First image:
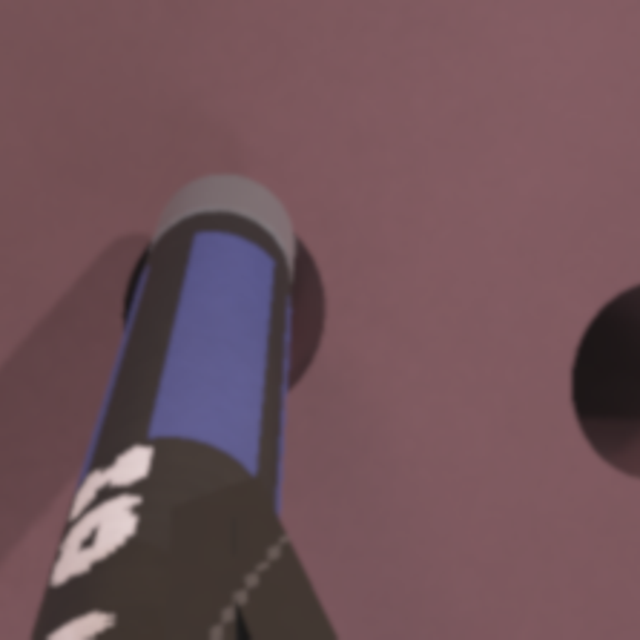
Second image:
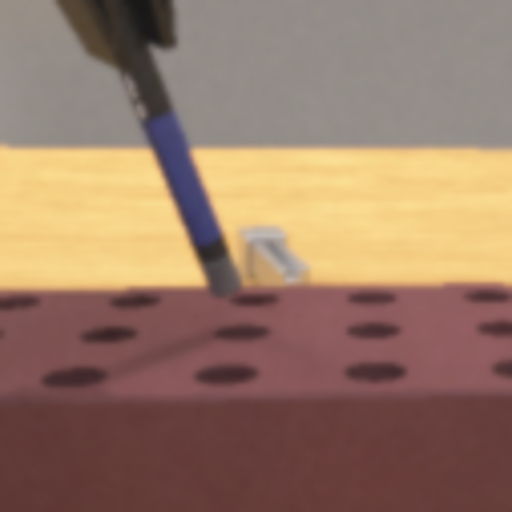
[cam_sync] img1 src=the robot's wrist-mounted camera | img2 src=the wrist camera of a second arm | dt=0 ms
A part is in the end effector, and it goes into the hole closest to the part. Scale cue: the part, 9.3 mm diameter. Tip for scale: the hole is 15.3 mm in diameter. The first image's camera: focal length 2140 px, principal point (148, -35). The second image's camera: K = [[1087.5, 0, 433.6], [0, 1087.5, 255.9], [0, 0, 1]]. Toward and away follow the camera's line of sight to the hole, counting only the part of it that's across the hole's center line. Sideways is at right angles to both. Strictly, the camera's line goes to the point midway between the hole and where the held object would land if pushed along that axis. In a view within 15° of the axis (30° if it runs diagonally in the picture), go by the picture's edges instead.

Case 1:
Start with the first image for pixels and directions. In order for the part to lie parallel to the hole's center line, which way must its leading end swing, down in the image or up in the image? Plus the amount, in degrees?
15° down
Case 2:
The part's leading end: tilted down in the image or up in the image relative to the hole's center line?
Up
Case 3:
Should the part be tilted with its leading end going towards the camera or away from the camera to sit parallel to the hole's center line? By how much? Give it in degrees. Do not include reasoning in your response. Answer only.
14° towards
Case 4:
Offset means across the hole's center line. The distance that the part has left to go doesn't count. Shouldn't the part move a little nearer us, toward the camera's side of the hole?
No
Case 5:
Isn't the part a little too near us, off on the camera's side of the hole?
Yes
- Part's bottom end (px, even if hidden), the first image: (225, 238)
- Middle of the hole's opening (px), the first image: (225, 312)
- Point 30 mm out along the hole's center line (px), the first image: (367, 382)
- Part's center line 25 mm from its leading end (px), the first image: (205, 350)
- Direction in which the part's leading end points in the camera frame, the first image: [0.08, -0.13, 0.99]
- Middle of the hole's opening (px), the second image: (242, 332)
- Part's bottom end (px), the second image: (228, 291)
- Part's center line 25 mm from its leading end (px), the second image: (195, 209)
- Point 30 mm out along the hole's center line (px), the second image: (238, 222)
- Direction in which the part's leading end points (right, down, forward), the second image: [0.27, 0.87, 0.41]
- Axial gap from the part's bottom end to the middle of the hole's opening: 10 mm
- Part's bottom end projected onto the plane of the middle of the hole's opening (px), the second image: (229, 327)
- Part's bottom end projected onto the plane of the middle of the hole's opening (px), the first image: (186, 223)
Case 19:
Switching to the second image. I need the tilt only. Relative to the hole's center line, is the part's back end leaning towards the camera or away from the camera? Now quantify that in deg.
10° towards
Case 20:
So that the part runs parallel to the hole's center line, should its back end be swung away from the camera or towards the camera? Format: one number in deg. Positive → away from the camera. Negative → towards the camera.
10
